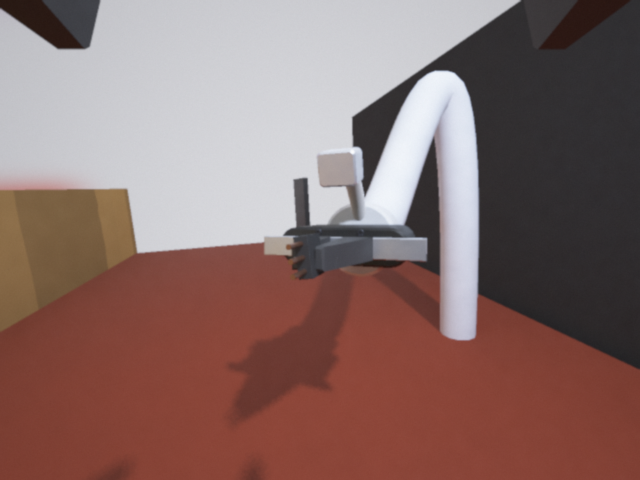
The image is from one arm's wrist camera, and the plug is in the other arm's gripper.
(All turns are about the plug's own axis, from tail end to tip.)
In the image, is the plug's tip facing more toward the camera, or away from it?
Toward

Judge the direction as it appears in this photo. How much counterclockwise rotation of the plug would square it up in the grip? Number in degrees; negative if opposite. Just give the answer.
-7

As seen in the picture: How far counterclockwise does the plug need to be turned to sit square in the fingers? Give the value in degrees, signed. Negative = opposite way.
-7

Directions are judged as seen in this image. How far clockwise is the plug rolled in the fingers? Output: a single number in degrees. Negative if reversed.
-7
